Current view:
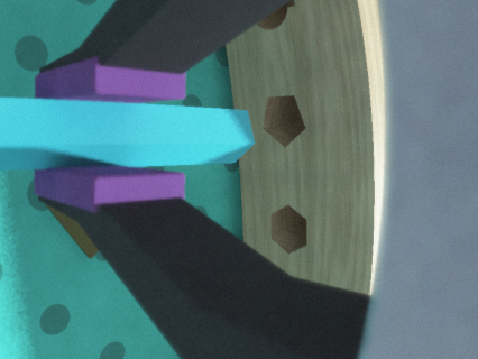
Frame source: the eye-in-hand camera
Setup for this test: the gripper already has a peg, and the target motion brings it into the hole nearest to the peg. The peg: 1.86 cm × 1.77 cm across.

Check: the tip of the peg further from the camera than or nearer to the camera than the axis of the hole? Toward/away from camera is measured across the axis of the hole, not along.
Nearer
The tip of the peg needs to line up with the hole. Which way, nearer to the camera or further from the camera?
Further
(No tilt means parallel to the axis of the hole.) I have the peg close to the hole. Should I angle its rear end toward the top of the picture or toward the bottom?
Bottom
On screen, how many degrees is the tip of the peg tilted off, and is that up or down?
9°, down
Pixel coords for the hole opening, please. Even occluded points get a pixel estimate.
(282, 119)
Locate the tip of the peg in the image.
(234, 134)
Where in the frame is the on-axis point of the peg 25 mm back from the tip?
(180, 133)
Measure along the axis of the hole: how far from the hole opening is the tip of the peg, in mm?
36.2 mm
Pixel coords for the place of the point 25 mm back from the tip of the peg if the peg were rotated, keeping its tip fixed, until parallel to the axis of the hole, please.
(182, 146)
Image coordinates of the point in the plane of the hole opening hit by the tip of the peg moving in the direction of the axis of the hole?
(292, 120)
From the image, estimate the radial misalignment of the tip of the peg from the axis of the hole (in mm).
4.6
